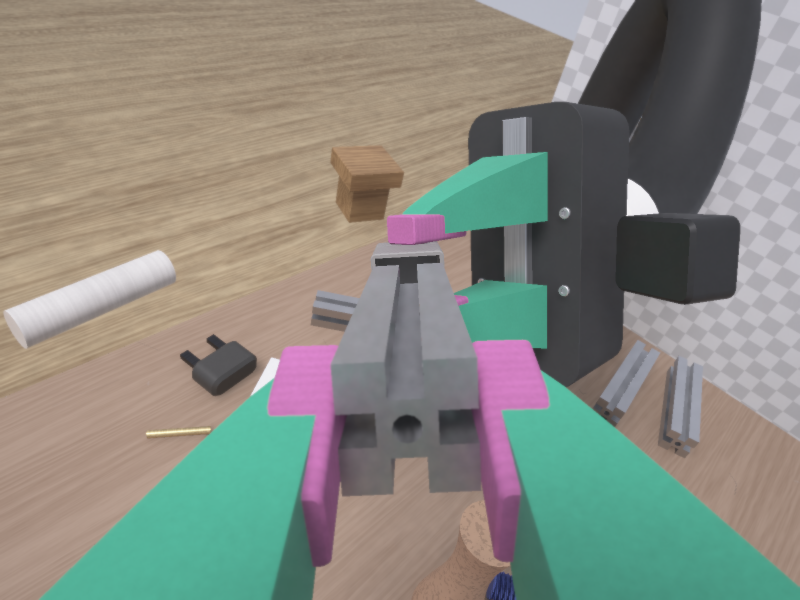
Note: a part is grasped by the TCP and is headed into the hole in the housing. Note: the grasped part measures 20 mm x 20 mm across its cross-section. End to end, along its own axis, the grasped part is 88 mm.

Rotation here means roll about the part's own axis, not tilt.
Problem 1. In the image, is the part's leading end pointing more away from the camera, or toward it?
away
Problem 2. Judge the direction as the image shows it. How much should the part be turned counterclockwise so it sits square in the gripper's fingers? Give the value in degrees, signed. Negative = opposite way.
-1.6
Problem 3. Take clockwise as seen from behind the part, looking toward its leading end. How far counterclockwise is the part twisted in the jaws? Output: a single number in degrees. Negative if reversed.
1.6
